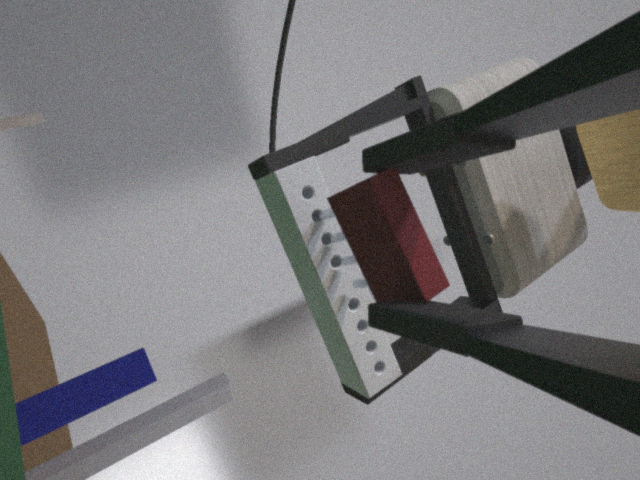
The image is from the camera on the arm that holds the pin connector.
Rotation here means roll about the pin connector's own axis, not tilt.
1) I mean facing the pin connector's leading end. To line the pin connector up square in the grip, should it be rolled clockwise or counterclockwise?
Counterclockwise
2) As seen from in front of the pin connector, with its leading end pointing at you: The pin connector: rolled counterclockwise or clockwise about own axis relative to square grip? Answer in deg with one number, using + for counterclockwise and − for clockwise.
-23
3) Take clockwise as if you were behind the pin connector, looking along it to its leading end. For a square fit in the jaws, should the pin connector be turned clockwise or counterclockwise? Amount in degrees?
Clockwise, 23°
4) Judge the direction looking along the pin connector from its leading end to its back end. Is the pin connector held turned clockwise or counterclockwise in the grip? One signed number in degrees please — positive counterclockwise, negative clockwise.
-23
